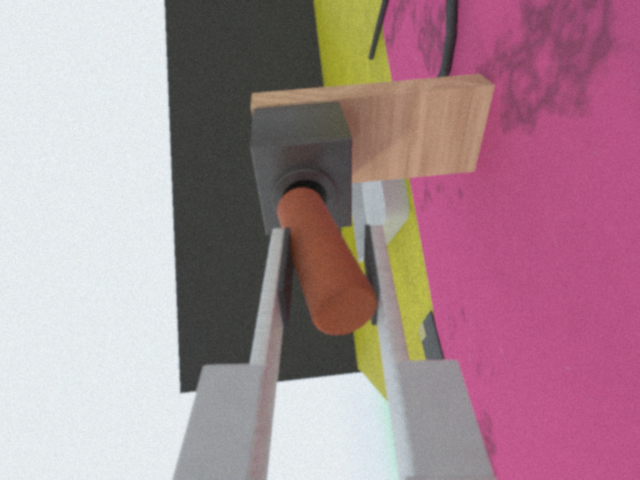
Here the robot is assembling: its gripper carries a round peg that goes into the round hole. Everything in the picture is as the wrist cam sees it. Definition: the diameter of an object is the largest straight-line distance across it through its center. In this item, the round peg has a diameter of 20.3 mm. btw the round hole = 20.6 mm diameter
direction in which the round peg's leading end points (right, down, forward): [-0.24, -0.52, 0.82]
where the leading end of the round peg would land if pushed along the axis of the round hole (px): (299,199)
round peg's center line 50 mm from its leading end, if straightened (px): (308,293)
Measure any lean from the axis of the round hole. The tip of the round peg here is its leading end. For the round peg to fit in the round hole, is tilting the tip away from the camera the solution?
No
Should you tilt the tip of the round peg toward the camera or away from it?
toward
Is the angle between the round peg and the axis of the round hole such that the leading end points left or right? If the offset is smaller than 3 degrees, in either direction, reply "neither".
left
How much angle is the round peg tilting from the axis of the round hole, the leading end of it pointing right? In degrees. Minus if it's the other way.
-9
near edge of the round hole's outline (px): (302,179)
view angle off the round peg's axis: 29 degrees
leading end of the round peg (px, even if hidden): (300,208)
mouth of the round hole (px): (304,199)
